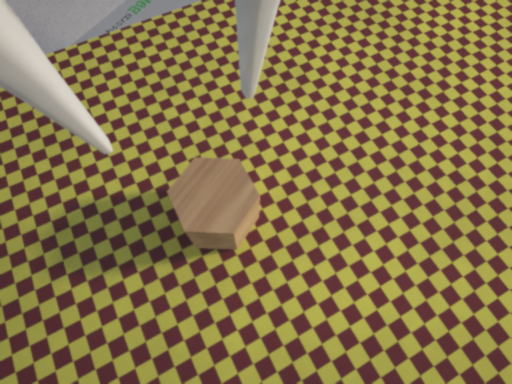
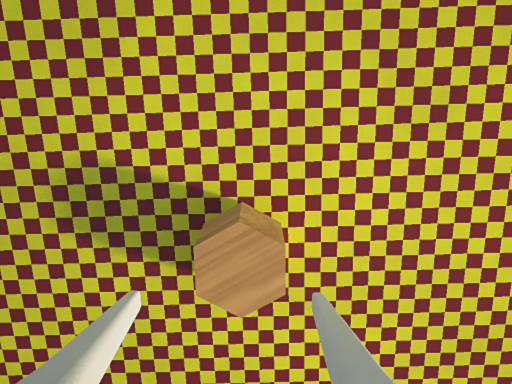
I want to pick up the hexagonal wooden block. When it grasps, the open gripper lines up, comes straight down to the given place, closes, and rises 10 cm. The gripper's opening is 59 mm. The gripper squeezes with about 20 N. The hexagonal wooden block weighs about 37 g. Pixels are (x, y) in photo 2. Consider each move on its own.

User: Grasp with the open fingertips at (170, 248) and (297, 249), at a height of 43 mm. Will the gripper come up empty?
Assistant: Yes

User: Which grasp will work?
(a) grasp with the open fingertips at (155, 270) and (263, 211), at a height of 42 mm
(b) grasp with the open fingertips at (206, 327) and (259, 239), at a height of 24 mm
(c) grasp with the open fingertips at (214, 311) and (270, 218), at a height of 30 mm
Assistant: (c)

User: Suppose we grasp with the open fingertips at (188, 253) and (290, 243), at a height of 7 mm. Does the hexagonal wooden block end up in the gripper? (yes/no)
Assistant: yes

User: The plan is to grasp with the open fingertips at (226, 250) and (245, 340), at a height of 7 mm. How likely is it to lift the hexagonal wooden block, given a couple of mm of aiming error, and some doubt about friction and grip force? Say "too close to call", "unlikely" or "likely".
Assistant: unlikely

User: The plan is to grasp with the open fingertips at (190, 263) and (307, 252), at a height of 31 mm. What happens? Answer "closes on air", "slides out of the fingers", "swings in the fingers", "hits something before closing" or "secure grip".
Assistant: secure grip

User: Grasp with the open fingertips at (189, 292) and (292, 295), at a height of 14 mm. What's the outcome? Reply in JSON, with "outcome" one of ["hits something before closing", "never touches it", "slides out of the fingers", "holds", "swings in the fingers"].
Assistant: {"outcome": "slides out of the fingers"}

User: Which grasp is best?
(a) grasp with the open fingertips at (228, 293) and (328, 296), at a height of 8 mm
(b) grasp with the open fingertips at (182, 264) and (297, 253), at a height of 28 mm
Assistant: (b)

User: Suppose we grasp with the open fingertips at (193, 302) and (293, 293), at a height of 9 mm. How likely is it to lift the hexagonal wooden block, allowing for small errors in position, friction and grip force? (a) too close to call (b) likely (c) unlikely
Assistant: c

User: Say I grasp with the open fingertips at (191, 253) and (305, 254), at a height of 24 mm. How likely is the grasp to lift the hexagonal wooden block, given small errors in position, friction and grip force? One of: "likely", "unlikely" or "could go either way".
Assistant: likely
